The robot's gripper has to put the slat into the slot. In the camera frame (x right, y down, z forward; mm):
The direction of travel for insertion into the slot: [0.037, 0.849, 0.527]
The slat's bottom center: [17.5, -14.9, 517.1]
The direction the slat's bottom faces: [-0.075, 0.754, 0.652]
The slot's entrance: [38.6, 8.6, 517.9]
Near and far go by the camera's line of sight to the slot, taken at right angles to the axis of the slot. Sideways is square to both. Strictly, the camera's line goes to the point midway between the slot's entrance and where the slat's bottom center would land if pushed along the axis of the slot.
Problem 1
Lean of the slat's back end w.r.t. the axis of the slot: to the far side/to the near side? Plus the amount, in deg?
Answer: 9° to the near side
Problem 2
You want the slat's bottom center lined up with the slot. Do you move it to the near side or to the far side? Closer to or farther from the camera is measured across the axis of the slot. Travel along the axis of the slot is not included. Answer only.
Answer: near side
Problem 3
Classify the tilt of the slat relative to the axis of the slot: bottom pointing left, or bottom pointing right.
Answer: left
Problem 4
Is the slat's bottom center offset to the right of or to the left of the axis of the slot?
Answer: left
